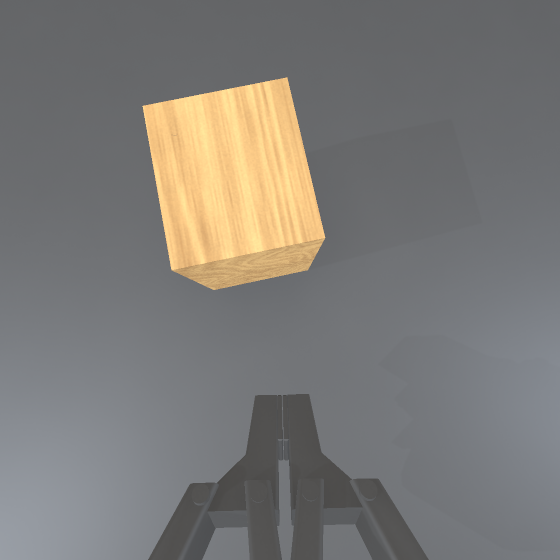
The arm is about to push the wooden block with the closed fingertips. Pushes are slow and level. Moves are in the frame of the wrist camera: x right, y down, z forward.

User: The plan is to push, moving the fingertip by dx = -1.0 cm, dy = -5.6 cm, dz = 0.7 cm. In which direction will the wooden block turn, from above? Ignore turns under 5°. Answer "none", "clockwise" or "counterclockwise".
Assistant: none

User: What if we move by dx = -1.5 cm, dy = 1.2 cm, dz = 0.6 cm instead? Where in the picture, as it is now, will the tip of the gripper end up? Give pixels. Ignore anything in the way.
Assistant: (240, 433)

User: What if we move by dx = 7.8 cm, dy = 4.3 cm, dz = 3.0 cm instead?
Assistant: (459, 477)

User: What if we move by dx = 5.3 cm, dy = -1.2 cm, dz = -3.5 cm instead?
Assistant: (501, 410)
